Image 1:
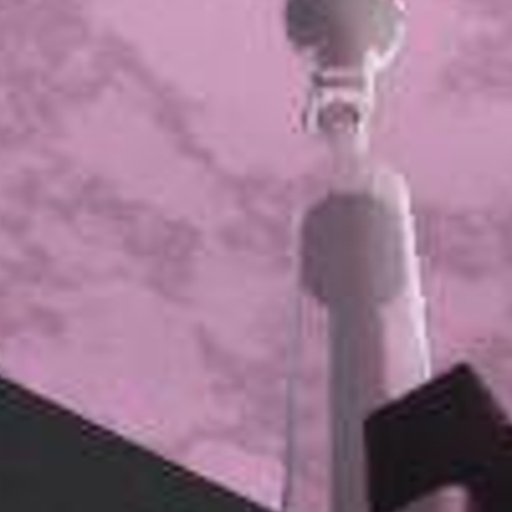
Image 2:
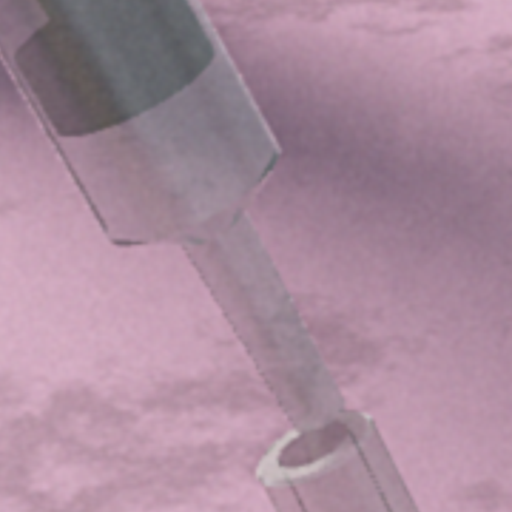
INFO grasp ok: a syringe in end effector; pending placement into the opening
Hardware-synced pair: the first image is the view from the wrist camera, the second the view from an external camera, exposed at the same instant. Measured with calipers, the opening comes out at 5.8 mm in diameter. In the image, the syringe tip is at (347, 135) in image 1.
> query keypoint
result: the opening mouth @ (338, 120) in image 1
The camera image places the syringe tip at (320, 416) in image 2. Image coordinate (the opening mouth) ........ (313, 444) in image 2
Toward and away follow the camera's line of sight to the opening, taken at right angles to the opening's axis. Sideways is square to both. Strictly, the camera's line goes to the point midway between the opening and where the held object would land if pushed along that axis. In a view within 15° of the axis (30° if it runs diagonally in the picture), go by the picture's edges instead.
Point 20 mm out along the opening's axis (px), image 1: (334, 190)
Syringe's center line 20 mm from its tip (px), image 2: (195, 195)
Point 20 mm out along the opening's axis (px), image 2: (197, 221)
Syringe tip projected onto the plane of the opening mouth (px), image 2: (326, 427)
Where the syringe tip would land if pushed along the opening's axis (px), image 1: (347, 132)

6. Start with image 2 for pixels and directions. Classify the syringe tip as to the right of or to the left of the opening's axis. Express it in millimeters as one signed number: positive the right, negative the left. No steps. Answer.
1.4

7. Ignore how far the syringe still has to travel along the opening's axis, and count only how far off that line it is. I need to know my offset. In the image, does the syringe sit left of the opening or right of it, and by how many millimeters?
Right of it, 1.4 mm

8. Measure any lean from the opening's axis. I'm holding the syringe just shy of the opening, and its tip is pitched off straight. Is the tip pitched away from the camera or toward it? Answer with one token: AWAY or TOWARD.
TOWARD

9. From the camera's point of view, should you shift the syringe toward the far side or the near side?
The near side

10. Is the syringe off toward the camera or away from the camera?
away from the camera

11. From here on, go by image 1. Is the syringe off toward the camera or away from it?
away

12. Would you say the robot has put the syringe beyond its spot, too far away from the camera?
Yes

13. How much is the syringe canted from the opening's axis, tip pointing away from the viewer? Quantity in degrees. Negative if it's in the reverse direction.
2

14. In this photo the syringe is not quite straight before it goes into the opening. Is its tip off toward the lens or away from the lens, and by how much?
Away from the lens, 2°
